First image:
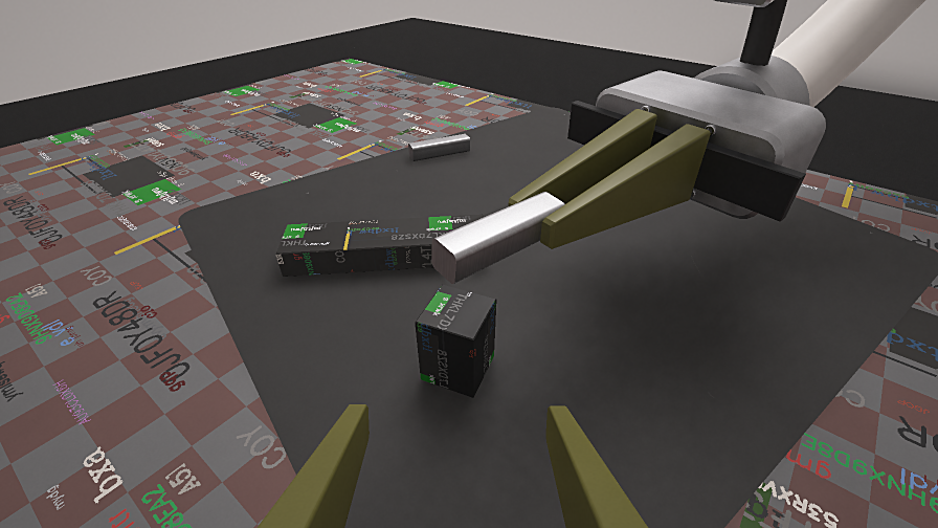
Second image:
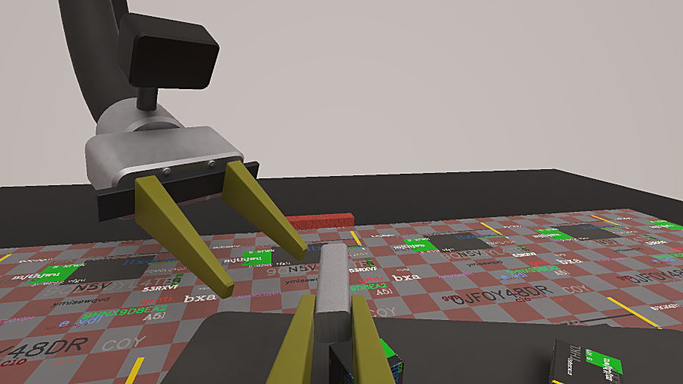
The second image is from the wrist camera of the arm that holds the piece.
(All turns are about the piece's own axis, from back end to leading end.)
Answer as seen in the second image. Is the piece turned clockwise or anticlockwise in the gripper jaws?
Anticlockwise

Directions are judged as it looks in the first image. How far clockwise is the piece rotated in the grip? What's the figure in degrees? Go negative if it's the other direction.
5

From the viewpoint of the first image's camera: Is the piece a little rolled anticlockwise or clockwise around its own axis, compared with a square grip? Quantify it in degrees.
Clockwise, 5 degrees
